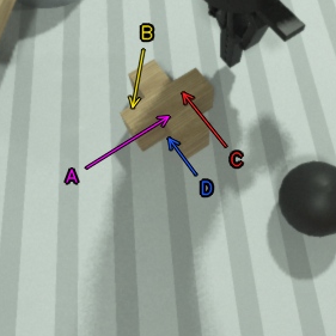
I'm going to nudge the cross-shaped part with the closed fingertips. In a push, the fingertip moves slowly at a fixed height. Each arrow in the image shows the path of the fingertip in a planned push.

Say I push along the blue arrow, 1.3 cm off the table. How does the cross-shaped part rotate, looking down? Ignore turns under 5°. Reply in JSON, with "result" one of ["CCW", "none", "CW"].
{"result": "CW"}
